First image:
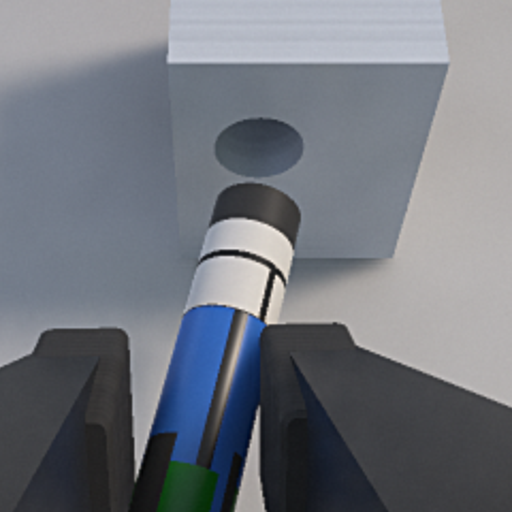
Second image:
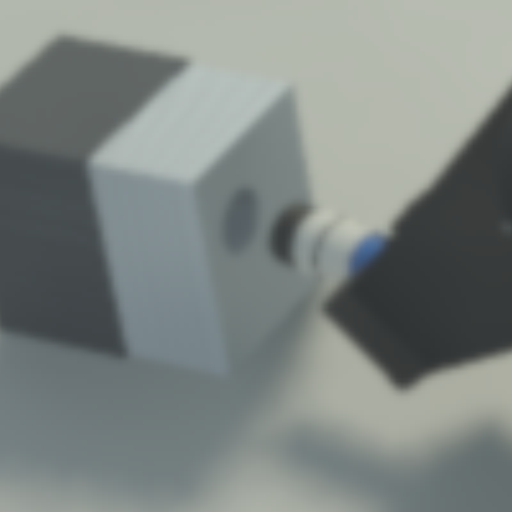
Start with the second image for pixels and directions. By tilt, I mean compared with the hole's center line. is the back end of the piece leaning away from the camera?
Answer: no

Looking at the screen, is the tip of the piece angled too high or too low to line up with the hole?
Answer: Too high
